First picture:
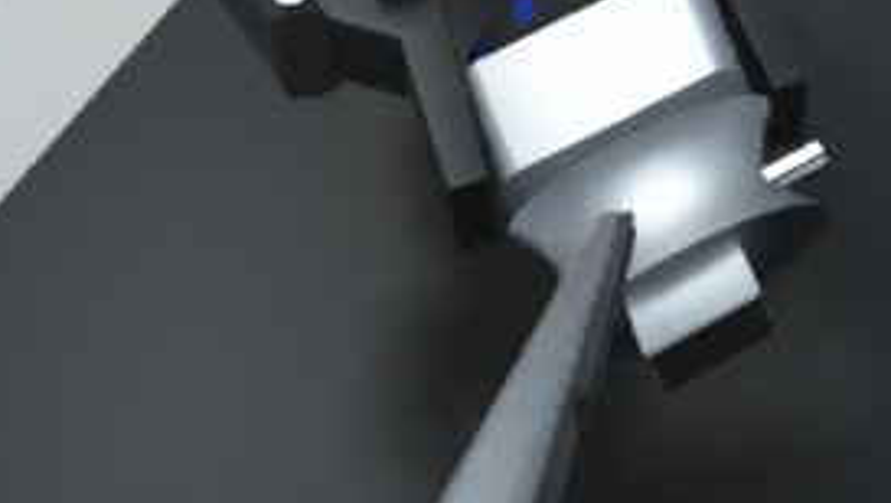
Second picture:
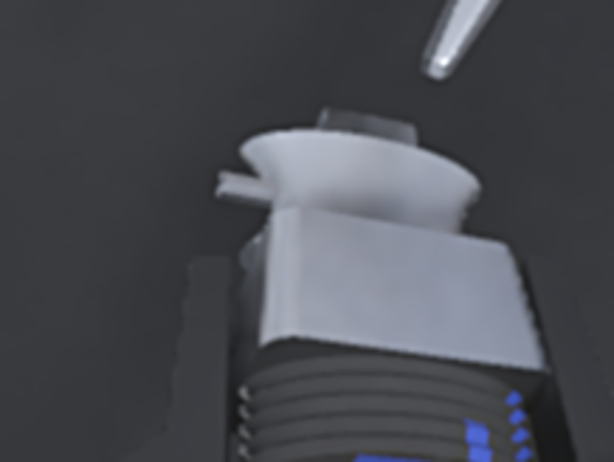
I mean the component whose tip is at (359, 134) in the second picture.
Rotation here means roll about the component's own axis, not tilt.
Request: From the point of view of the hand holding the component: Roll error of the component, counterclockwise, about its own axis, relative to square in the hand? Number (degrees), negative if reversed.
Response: -15.0
